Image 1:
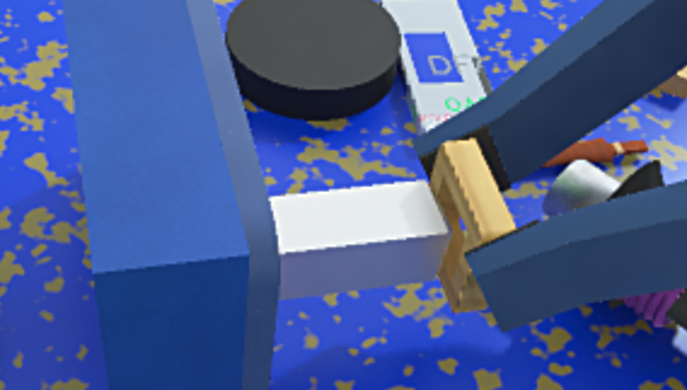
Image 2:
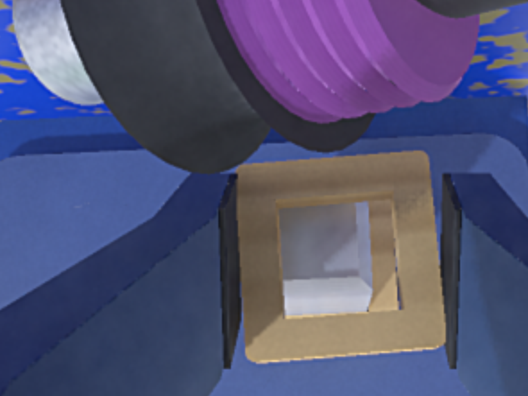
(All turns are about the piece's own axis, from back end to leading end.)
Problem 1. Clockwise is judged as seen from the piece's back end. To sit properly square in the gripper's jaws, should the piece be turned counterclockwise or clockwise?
clockwise
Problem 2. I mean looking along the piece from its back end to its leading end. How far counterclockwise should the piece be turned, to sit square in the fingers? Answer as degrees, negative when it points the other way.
-5
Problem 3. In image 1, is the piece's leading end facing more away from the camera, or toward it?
toward
